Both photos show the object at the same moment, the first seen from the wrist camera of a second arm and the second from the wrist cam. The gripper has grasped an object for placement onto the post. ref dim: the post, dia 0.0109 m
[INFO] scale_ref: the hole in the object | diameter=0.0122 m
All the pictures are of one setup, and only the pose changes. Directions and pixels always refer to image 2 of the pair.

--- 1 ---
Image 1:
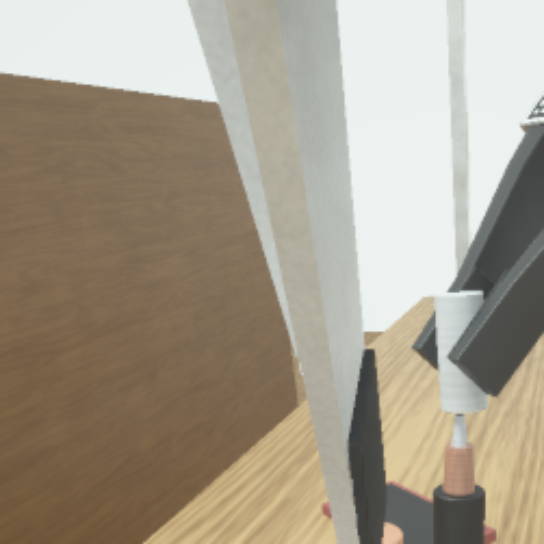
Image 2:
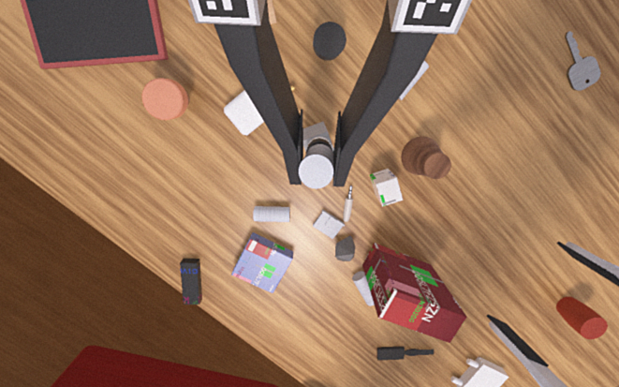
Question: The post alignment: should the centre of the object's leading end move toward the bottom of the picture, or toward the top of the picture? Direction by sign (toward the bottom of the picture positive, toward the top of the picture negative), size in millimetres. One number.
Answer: 1.9

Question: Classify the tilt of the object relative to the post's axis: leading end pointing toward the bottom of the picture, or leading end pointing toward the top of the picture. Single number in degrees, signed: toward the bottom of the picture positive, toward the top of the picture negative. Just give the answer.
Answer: -2

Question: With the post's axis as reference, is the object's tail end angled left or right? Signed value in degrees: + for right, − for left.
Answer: -3
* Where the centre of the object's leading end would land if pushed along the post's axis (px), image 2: [319, 157]
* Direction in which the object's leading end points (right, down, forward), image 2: [0.07, -0.26, 0.96]
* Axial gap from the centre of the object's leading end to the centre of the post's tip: 2.0 mm

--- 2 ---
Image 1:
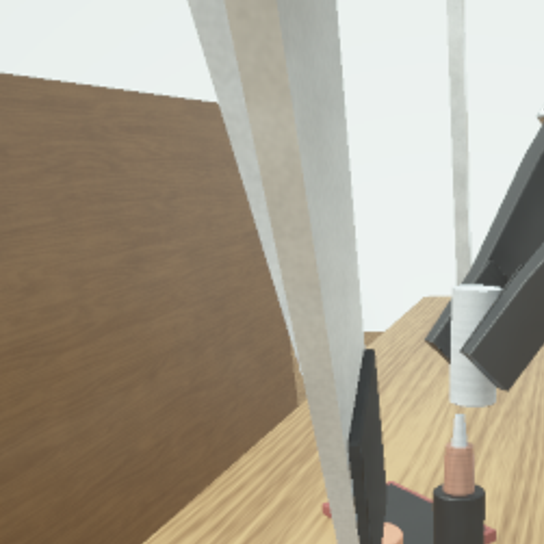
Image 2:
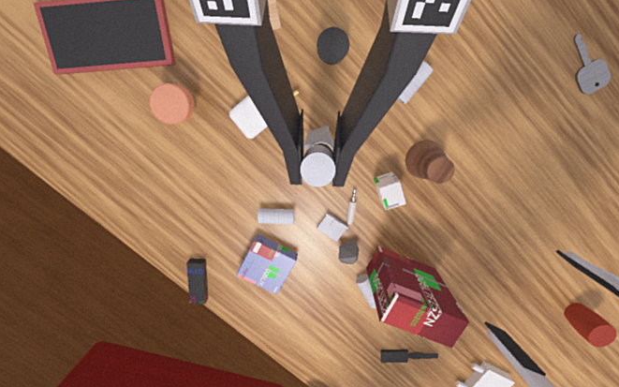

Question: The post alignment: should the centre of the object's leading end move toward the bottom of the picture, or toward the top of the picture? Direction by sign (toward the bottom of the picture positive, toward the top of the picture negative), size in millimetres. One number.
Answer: 5.4

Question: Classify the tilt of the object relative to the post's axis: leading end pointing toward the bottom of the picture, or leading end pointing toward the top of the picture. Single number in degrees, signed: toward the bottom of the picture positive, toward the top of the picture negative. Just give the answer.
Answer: 0

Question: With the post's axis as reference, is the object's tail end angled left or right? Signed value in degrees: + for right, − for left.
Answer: 2
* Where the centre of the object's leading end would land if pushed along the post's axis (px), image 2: [318, 158]
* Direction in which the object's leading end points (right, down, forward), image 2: [0.01, -0.22, 0.97]
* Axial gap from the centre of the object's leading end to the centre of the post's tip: 3.7 mm

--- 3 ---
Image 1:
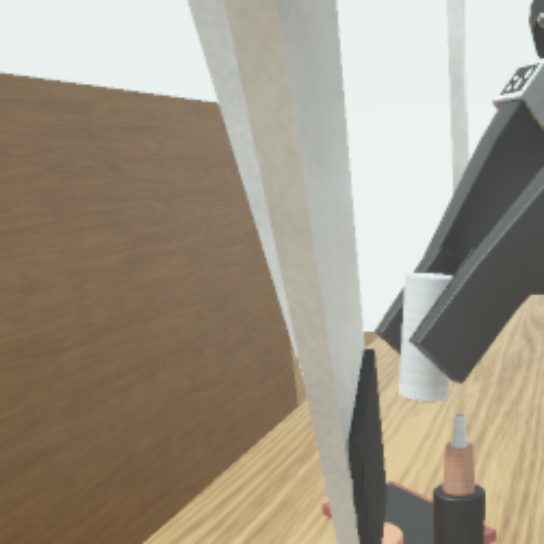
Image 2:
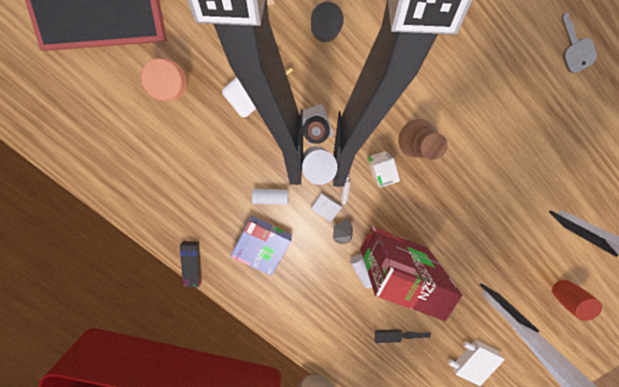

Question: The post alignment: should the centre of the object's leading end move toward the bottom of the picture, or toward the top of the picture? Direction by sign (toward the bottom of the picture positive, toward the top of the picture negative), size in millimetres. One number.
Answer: -14.6

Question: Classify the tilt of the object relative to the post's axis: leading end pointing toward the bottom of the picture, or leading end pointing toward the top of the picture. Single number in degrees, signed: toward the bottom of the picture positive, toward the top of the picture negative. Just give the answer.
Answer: 3

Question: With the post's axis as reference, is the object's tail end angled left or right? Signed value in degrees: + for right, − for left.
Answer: 3
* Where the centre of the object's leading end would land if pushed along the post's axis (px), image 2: [316, 157]
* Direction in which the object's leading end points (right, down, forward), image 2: [-0.04, -0.18, 0.98]
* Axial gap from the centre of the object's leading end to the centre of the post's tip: 8.2 mm

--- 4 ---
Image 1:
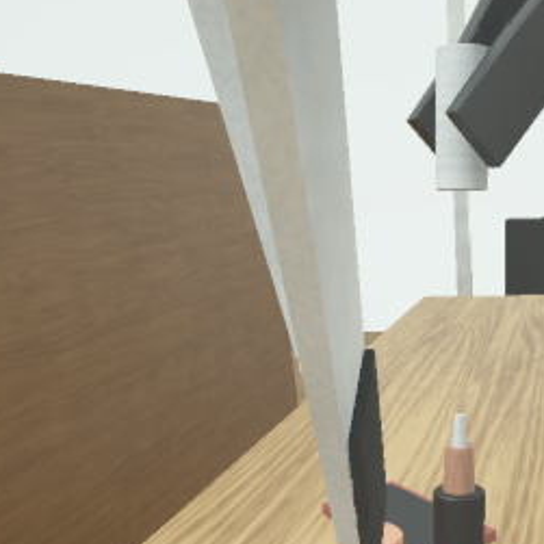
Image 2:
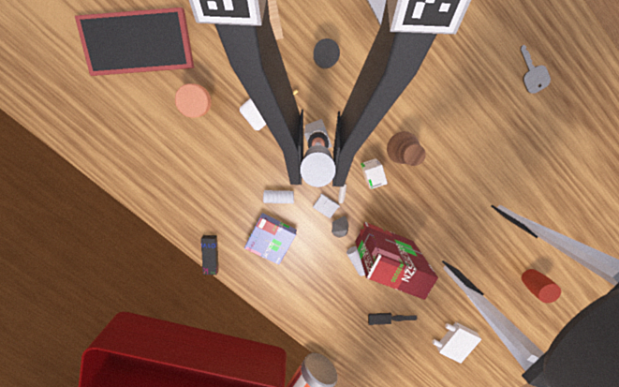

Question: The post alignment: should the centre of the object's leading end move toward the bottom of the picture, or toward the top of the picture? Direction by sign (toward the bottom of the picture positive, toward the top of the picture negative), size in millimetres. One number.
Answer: 0.0

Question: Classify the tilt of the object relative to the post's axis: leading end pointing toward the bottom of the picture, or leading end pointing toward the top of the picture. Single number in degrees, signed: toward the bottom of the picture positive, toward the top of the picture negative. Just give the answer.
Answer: 0

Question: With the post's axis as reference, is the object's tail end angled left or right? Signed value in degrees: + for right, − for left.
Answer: 0
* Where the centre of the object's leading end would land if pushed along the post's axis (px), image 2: [318, 146]
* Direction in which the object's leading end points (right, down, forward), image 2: [0.01, -0.22, 0.97]
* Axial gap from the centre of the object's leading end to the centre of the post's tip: 69.4 mm

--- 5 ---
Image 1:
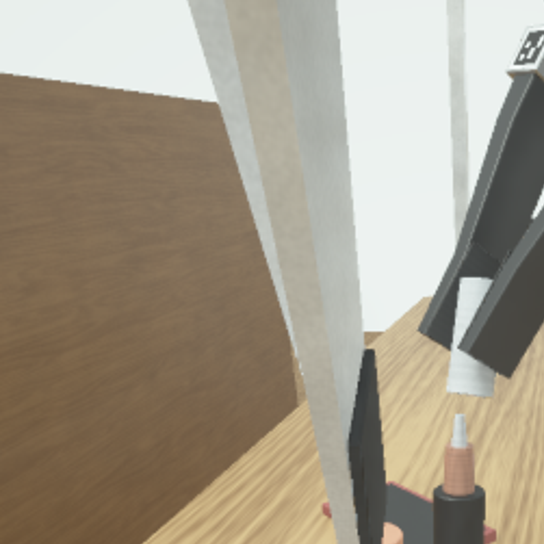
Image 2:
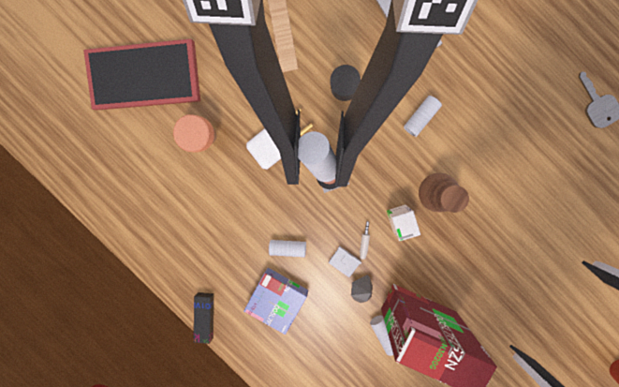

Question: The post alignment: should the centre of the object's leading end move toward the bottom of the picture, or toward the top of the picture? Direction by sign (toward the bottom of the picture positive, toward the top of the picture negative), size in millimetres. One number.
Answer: 4.1

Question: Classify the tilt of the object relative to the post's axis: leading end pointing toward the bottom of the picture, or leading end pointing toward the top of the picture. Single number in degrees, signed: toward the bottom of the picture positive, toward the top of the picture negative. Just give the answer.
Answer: 13

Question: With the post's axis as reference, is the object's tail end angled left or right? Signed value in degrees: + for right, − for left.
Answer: -6
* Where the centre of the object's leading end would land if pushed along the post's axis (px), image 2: [326, 168]
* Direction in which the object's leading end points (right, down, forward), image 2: [0.21, 0.19, 0.96]
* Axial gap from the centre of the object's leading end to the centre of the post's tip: 6.0 mm
